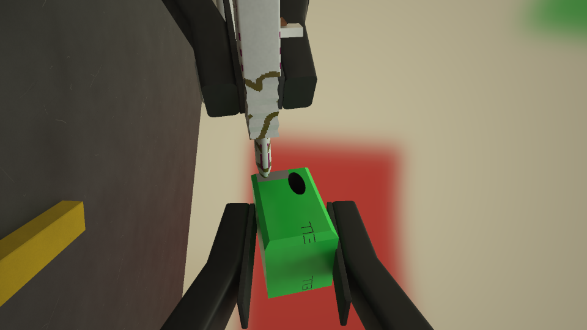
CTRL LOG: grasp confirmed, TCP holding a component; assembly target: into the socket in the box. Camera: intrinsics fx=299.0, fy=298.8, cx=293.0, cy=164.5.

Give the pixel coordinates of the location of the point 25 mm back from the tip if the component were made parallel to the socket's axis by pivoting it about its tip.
[259, 104]

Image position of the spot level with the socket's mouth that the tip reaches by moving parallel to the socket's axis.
[264, 185]

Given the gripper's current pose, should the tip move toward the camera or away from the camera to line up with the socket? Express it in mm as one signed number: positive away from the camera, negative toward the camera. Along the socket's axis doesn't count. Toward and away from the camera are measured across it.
0.8

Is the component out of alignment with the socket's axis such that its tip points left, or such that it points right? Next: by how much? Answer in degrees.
0°

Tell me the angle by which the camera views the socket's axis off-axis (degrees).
50

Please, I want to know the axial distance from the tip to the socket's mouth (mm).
7.1

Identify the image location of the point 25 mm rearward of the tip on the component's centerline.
[260, 105]

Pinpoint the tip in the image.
[263, 169]

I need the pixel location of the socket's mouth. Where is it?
[296, 183]

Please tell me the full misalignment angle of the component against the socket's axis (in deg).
2
